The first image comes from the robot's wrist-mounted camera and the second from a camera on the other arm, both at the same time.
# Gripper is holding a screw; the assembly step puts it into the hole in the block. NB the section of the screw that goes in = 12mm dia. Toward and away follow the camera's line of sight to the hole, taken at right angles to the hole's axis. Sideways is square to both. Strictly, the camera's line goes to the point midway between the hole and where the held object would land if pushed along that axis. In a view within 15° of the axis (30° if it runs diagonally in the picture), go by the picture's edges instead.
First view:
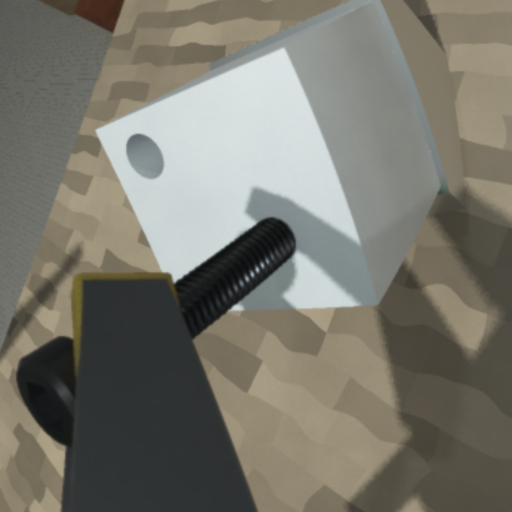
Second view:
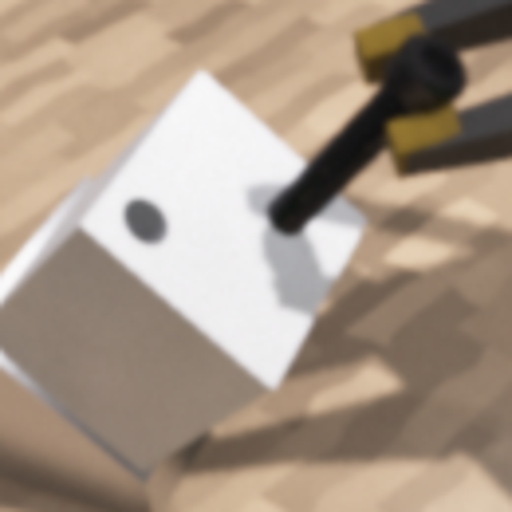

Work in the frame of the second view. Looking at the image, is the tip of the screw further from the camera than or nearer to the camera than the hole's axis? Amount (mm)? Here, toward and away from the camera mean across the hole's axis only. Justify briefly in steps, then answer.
The second view: tip at (284, 218), hole at (145, 221)
The first view: tip at (276, 238), hole at (144, 156)
Let g be the gap along the axis, d the offset away from the second view's camera, and s the offset downward in the second view
s ≈ 22.3 mm
In the second view it looks 27.4 mm out along the axis: 0.66 g + 0.75 d - 0.04 s = 27.4
In the first view it looks -18.1 mm out along the axis: 0.73 g - 0.64 d + 0.23 s = -18.1
Solving: g = 0.7 mm, d = 37.1 mm
=> 37.1 mm further
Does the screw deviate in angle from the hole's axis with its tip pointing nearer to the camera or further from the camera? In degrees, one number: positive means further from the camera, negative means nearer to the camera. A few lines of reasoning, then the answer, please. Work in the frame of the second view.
If it were straight, the screw would be seen about 46° from end-on
It's seen about 44° from end-on
Its back end leans 46 - 44 = 2° nearer to the camera, so its tip points further from the camera
=> 2
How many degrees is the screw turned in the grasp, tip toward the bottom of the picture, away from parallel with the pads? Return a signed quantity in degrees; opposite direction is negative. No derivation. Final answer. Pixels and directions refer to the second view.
3
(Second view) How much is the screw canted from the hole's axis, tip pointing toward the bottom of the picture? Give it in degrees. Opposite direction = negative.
5
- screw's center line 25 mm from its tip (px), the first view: (217, 284)
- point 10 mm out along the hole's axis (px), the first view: (120, 170)
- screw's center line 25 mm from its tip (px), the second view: (332, 169)
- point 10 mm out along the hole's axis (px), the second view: (165, 203)
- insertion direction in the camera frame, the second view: [-0.55, 0.50, 0.67]
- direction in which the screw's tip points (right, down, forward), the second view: [-0.48, 0.54, 0.69]
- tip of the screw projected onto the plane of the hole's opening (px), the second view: (282, 219)
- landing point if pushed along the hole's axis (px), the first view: (277, 237)
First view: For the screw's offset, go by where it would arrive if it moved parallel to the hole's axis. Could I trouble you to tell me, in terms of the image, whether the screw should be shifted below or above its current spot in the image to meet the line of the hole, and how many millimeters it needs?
Above, 37.7 mm
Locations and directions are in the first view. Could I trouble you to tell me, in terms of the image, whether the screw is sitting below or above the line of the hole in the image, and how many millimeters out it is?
Below, 37.7 mm
